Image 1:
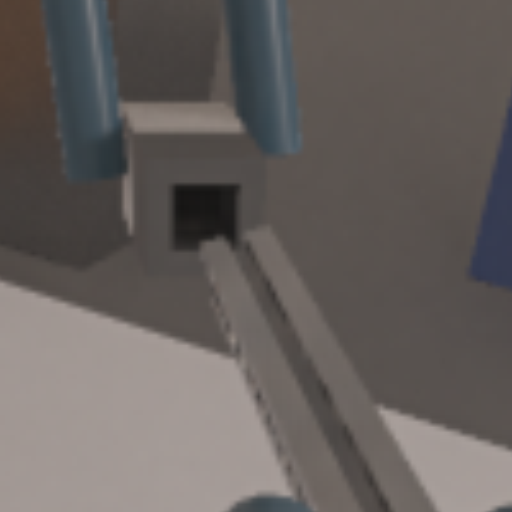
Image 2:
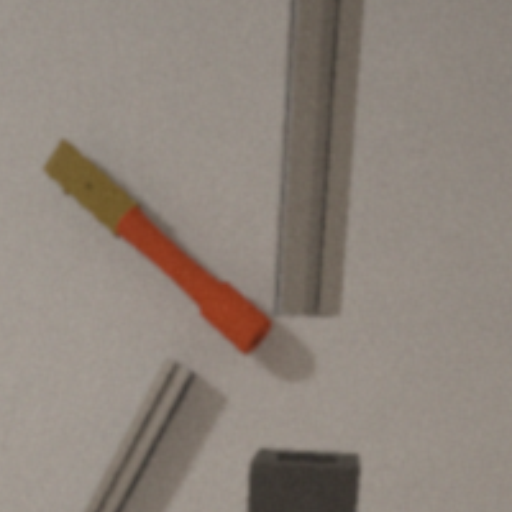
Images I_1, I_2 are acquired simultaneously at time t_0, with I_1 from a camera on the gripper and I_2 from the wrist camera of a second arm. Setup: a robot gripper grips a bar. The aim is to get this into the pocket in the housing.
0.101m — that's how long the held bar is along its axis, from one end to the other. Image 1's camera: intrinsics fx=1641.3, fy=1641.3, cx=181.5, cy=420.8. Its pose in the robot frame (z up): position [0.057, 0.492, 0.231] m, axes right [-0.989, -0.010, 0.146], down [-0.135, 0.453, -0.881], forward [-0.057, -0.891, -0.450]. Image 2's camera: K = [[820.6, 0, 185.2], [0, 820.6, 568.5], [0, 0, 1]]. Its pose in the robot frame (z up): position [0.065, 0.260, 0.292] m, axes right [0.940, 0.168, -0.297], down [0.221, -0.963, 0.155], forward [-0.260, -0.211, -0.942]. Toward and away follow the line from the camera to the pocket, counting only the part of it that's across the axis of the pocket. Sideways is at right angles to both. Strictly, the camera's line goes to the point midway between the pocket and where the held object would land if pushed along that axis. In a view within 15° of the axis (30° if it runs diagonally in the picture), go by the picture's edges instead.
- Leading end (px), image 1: x=241, y=267
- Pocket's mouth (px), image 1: x=205, y=217
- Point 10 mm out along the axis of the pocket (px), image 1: x=213, y=234
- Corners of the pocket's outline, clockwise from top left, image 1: x=171, y=184, x=239, y=183, x=238, y=249, x=171, y=251
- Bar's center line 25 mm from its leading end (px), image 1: x=271, y=327
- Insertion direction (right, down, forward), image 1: [-0.11, -0.37, 0.92]
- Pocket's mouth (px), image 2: x=306, y=457
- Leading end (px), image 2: x=305, y=315
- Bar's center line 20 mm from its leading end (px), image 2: x=313, y=189
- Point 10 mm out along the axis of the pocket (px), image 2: x=310, y=400
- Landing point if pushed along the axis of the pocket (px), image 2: x=295, y=456
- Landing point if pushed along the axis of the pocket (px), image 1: x=218, y=223

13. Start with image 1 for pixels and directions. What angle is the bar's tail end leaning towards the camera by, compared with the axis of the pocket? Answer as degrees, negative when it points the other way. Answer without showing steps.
-1

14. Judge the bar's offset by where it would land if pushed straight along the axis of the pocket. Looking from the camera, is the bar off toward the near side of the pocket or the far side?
Far side

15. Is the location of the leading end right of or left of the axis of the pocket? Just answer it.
Right

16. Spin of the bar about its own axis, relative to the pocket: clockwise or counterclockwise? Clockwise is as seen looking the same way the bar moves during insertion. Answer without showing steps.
Counterclockwise

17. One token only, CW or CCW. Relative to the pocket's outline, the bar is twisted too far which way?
CCW
